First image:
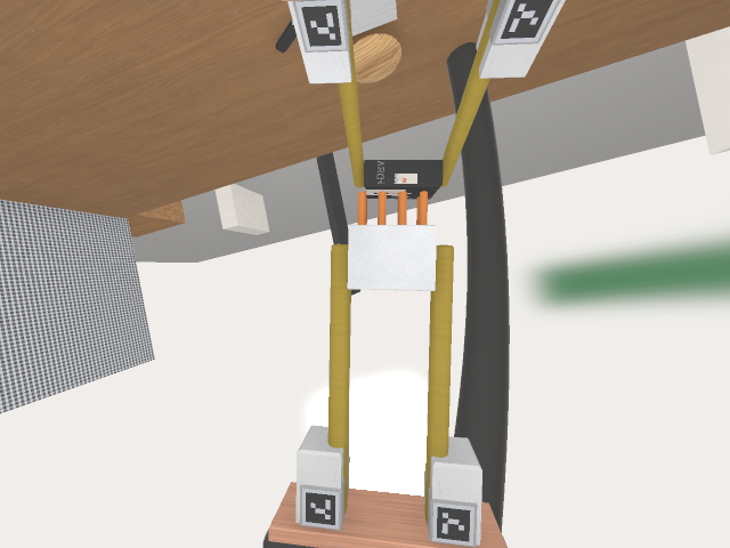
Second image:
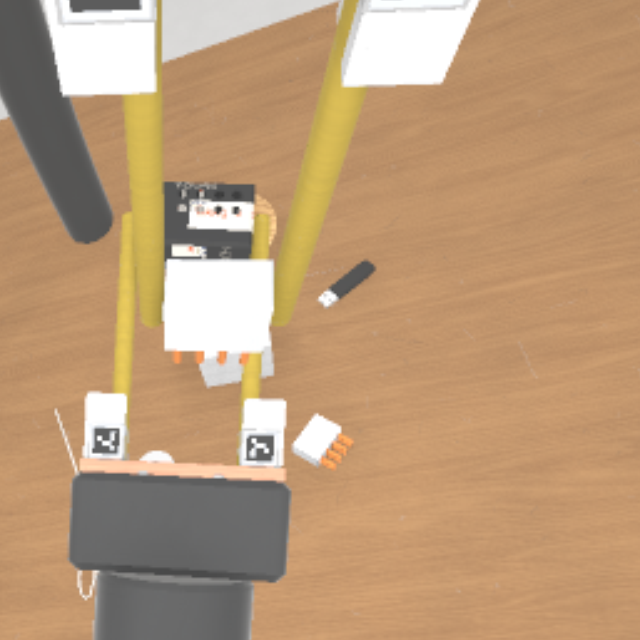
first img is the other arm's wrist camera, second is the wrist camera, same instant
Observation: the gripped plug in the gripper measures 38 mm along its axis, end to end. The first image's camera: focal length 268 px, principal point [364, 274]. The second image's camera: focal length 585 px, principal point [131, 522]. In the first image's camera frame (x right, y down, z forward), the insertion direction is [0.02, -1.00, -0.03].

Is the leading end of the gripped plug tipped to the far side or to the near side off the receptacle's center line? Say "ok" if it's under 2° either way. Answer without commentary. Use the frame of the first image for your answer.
ok

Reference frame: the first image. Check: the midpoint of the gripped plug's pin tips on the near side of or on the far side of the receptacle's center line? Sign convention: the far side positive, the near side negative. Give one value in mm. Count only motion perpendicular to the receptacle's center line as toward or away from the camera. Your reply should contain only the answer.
-89.4

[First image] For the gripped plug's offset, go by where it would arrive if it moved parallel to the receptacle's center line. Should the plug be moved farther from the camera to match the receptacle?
Yes
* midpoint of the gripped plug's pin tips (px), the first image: [392, 195]
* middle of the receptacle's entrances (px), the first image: [392, 195]
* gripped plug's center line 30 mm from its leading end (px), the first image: [390, 269]
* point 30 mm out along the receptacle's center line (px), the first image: [391, 236]
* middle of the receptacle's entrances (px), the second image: [209, 201]
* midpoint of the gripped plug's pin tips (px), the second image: [210, 350]
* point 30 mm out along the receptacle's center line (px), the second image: [214, 141]
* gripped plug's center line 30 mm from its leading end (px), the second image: [217, 299]
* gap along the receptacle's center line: 23.6 mm
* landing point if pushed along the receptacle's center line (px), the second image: [206, 382]
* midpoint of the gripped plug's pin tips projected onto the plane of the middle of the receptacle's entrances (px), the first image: [393, 136]
